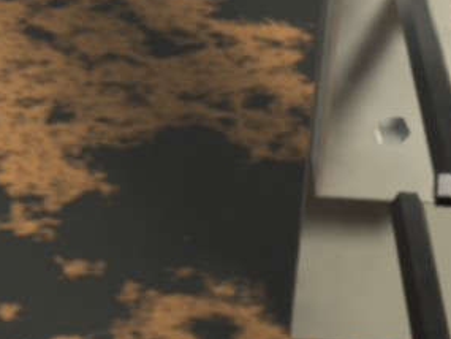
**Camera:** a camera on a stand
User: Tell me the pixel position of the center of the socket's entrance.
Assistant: (392, 131)
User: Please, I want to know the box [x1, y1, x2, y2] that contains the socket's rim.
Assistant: [375, 116, 410, 146]
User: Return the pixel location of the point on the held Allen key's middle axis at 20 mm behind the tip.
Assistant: (417, 265)
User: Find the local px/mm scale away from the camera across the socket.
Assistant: 5.2
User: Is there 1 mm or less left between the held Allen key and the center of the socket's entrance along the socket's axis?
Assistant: No
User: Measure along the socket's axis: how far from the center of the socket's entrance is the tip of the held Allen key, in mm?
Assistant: 27.7 mm
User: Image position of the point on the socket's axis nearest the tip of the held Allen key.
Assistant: (406, 206)
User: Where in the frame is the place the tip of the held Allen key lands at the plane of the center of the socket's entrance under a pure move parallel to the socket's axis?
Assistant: (392, 130)
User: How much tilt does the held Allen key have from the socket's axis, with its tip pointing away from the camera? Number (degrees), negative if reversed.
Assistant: 0
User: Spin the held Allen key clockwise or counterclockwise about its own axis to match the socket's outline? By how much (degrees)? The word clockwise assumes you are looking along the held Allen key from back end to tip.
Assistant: 0°
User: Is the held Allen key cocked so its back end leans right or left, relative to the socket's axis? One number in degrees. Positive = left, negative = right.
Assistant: 0
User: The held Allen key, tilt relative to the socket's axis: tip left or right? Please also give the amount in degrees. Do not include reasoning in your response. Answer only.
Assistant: 0°
